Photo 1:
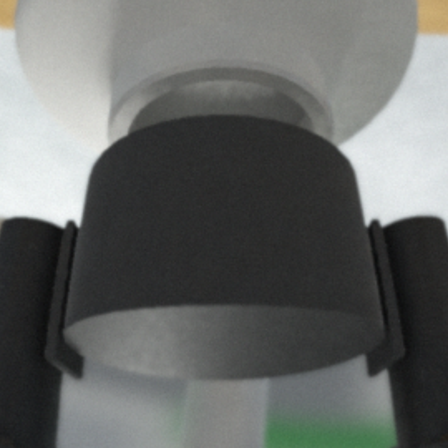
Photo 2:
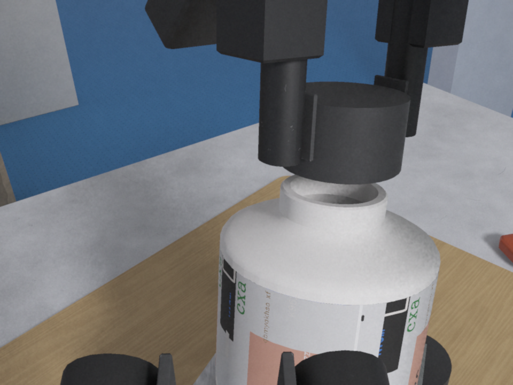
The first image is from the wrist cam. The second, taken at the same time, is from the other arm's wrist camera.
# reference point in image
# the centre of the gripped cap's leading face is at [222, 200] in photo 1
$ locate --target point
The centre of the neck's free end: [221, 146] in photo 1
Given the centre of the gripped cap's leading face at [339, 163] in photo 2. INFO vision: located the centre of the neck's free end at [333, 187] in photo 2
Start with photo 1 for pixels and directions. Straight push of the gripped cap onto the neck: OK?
No. Shift the gripped cap 1 mm nearer to the camera. Then push it straight on.

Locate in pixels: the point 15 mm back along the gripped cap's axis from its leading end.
[223, 283]

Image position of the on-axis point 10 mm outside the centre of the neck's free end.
[223, 194]

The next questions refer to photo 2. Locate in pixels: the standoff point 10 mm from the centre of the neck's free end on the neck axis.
[336, 163]

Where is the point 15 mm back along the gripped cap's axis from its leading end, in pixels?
[342, 124]

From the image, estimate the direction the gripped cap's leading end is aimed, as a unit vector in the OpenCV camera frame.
[-0.03, 0.93, 0.37]

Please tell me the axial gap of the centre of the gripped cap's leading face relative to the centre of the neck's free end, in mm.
10

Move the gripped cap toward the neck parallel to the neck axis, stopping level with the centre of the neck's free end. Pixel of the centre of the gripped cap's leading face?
[336, 189]

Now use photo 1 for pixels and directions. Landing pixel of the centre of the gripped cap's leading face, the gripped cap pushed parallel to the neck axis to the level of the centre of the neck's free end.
[220, 151]

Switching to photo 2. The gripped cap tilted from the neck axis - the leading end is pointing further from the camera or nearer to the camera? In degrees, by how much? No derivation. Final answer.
1 degree further
